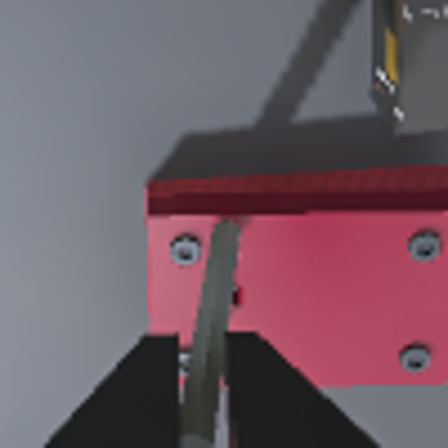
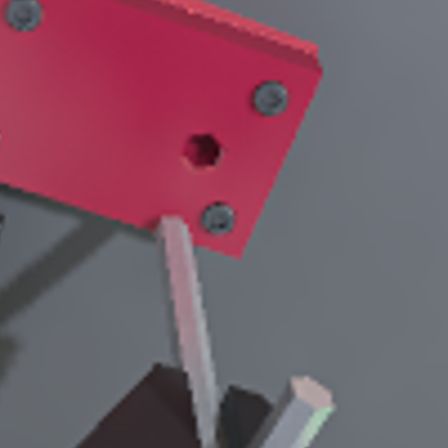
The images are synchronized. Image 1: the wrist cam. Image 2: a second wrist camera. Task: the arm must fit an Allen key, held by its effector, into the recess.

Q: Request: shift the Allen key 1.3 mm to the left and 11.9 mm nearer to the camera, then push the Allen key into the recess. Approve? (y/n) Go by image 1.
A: No. That move goes the wrong way. Swing the Allen key's rear end 6° to the right and 4° further from the camera, pivoting on its tip. Roll it 4° anticlockwise, as seen from its rear end. Shift the Allen key 1.3 mm to the left and 11.9 mm further from the camera. Then slide it straight in.
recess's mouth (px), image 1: [224, 297]
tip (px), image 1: [226, 233]
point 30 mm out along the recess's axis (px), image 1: [234, 411]
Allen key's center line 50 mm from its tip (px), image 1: [198, 413]
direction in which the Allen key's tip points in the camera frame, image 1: [0.13, -0.40, 0.91]
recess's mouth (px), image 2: [202, 153]
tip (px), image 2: [171, 228]
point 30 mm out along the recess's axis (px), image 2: [207, 253]
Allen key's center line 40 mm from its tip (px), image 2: [199, 409]
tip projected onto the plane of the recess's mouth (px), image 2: [171, 223]
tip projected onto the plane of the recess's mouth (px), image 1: [226, 228]
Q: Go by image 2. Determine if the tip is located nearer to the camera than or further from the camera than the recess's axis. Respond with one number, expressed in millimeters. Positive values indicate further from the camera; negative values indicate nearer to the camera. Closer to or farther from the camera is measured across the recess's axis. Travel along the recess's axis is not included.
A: +11.0
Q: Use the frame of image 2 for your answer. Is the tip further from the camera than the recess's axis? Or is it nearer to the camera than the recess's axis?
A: further
